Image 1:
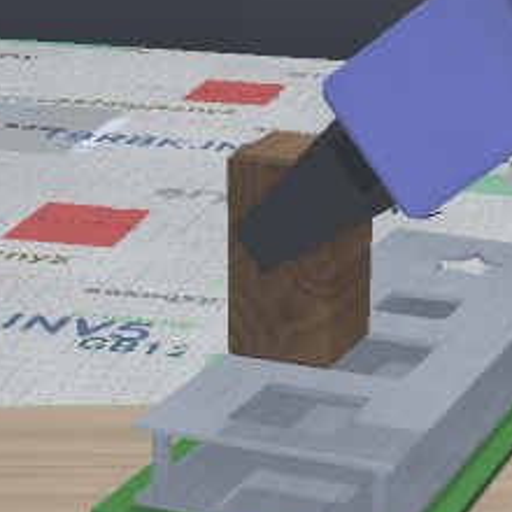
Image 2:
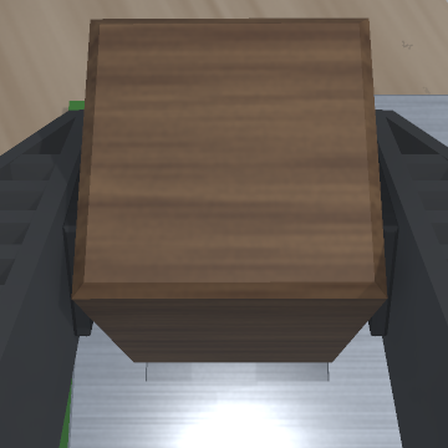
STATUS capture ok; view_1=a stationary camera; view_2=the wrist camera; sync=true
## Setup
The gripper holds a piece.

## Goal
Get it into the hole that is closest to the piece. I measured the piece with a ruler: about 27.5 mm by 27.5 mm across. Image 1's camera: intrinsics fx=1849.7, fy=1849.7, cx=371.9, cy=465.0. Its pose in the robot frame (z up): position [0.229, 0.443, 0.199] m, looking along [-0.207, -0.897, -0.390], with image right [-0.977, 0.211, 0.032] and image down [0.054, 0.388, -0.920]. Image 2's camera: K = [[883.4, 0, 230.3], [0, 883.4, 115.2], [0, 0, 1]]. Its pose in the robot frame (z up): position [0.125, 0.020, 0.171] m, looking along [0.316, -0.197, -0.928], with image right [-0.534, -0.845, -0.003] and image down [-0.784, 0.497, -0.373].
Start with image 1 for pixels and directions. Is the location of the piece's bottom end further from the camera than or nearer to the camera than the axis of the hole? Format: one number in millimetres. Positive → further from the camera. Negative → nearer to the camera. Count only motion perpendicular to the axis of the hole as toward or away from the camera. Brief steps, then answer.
Tip at x=299, y=346, hole at x=299, y=408
Gap along the axis ≈ 17.0 mm
Pushed straight in, it lands at x=298, y=409
Its miss has a component of 0.8 px nearer to the camera
Scale that way ≈ 1.41 px/mm
Offset = 0.8 / 1.41 = 0.6 mm
Answer: -0.6
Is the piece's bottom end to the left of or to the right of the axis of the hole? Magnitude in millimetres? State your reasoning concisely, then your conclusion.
Tip at x=299, y=346, hole at x=299, y=408
Gap along the axis ≈ 17.0 mm
Pushed straight in, it lands at x=298, y=409
Its miss has a component of 1.4 px to the left
Scale that way ≈ 3.88 px/mm
Offset = 1.4 / 3.88 = 0.4 mm
Answer: Left, 0.4 mm
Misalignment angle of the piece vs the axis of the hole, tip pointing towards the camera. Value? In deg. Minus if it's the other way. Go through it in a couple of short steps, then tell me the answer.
If it were straight, the piece would be seen about 71° from end-on
It's seen about 70° from end-on
Its back end leans 71 - 70 = 1° nearer to the camera, so its tip points further from the camera
Answer: -1
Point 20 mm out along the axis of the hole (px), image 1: x=301, y=334
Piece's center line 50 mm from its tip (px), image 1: x=302, y=152
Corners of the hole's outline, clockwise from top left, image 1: x=225, y=418, x=270, y=382, x=371, y=398, x=331, y=436
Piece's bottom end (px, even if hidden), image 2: x=232, y=266
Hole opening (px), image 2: x=237, y=289
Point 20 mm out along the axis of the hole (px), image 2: x=237, y=262
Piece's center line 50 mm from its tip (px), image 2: x=229, y=150
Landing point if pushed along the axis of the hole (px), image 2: x=233, y=288
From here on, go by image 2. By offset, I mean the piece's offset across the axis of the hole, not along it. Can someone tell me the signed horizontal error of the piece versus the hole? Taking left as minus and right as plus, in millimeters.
-0.7 mm
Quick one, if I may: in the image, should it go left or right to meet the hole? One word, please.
right
